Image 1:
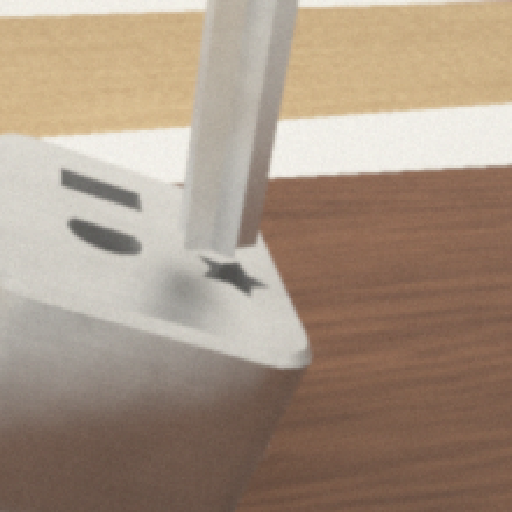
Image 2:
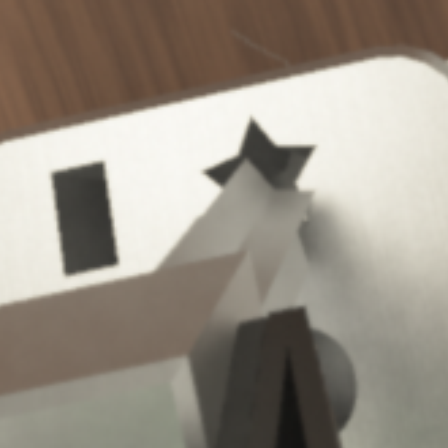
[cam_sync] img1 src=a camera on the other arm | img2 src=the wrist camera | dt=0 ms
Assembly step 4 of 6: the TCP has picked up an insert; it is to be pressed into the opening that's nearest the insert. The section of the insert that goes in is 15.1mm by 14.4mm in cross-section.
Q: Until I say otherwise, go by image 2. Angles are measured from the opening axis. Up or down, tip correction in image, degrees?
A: Down 14°

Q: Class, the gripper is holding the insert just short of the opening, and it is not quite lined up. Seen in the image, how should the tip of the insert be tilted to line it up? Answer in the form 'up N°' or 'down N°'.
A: down 14°

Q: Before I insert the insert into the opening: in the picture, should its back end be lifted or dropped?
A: Lifted

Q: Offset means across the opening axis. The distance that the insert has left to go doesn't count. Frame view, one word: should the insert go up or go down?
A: up

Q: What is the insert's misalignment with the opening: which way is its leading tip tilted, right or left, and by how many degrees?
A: Left, 2 degrees

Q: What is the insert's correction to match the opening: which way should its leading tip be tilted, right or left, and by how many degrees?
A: Right, 2 degrees

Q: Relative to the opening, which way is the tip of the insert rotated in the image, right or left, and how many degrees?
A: Left, 2 degrees

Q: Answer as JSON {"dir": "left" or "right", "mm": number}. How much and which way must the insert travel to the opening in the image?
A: {"dir": "left", "mm": 0.8}
